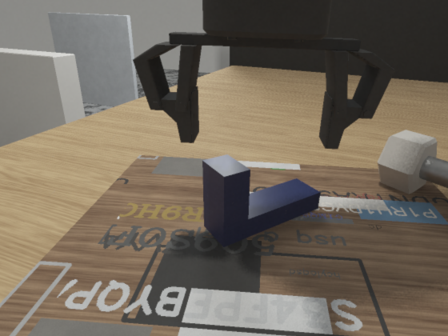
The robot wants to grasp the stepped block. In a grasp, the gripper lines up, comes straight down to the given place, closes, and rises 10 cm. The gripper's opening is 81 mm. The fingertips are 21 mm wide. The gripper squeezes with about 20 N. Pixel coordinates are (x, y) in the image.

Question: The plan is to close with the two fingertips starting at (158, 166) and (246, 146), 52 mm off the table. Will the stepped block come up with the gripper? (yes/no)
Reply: no
